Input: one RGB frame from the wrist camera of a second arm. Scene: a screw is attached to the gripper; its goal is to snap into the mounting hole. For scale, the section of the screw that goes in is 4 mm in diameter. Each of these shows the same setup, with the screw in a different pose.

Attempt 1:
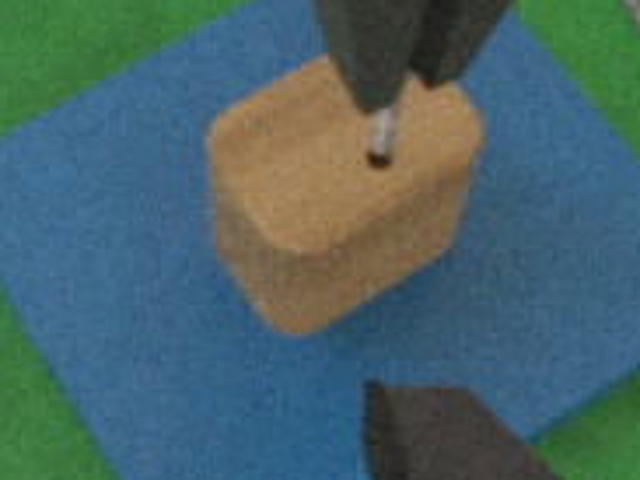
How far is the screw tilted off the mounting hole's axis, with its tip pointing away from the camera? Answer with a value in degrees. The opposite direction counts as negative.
0
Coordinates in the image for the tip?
(381, 144)
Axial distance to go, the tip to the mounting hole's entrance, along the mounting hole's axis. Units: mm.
4.9 mm

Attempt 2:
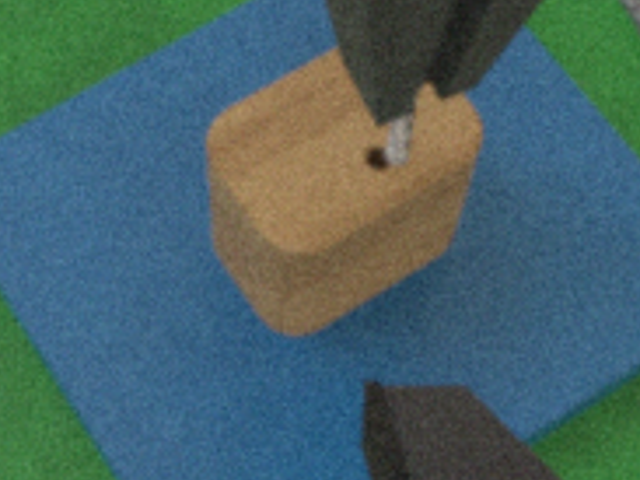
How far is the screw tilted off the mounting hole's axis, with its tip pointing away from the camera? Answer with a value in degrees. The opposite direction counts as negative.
-3
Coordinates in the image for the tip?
(397, 157)
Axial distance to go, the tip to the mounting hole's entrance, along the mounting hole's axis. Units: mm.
1.8 mm

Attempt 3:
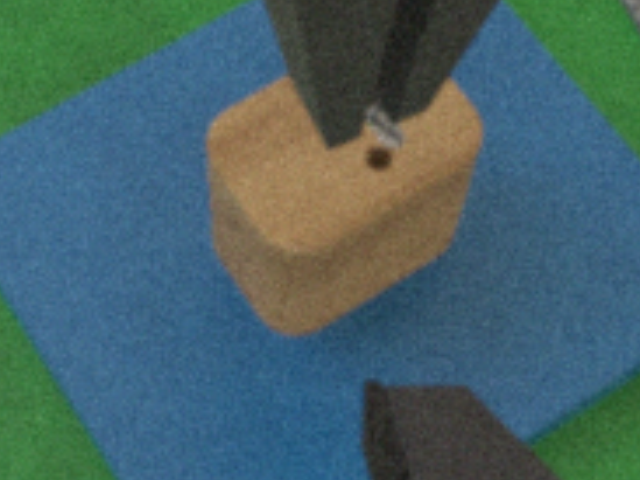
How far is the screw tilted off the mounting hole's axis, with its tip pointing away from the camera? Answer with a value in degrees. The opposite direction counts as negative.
17
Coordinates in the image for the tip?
(394, 138)
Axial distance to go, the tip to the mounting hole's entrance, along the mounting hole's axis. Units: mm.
5.0 mm

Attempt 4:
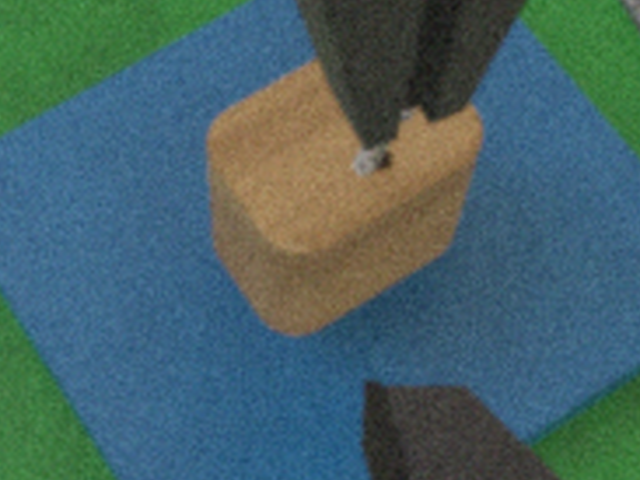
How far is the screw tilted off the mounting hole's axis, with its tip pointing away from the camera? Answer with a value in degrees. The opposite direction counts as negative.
3
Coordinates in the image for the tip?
(363, 166)
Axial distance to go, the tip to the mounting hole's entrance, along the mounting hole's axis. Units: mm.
2.2 mm

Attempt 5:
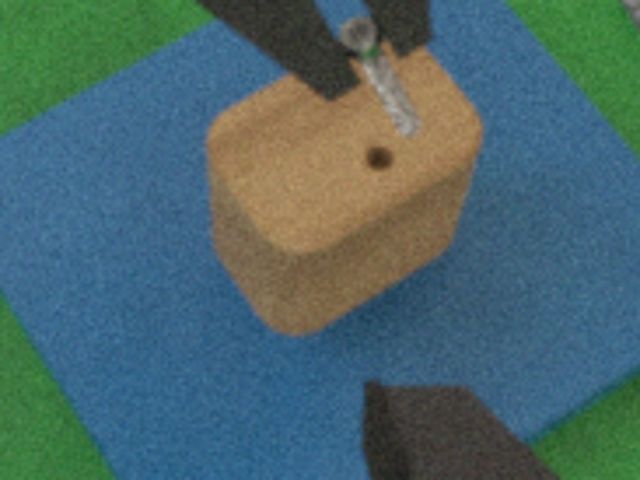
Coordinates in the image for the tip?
(410, 126)
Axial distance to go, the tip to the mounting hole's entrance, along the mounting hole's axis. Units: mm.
22.0 mm

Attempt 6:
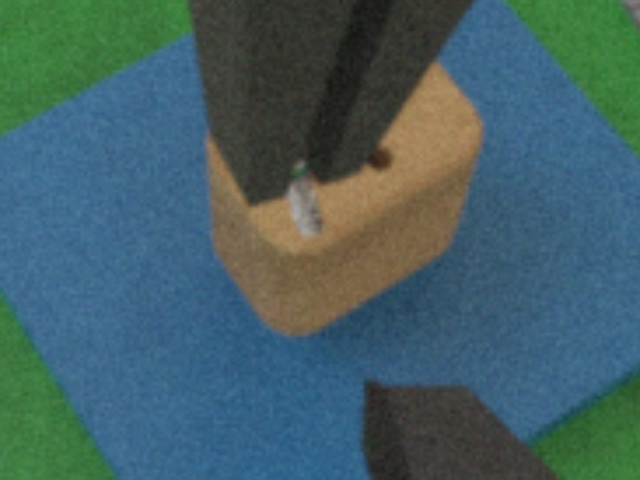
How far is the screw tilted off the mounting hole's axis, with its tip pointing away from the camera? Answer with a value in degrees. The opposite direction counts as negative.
4
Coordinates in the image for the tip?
(311, 226)
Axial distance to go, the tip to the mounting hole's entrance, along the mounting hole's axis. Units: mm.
23.0 mm

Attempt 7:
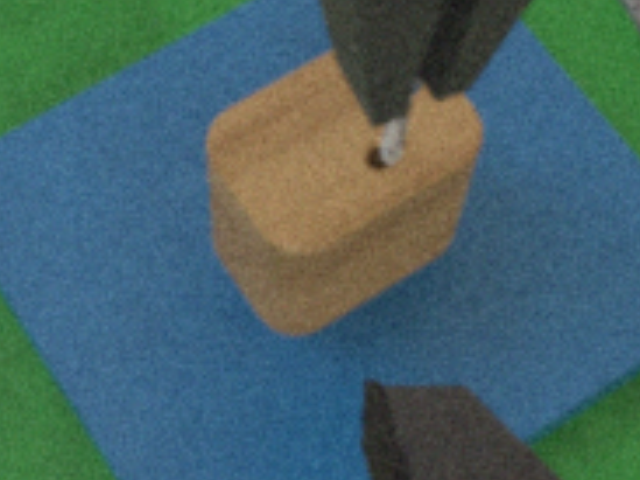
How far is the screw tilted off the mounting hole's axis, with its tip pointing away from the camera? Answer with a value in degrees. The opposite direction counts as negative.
0
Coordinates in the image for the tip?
(391, 153)
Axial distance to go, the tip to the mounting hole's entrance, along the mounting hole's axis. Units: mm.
1.0 mm

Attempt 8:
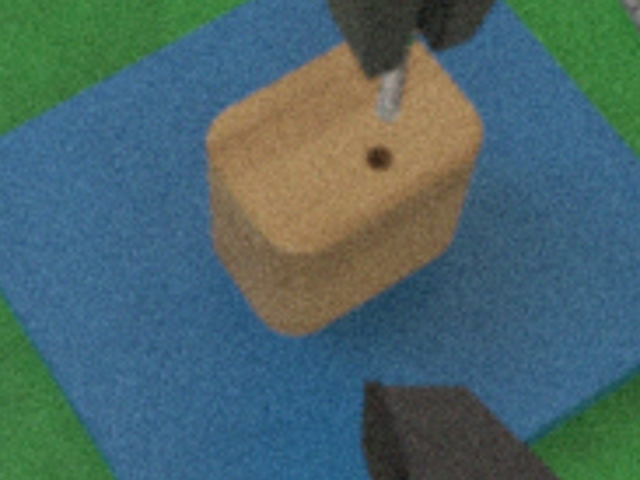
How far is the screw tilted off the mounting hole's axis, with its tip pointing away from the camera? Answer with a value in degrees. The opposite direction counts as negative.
0
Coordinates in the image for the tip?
(387, 112)
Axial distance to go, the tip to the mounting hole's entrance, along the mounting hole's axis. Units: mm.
15.8 mm
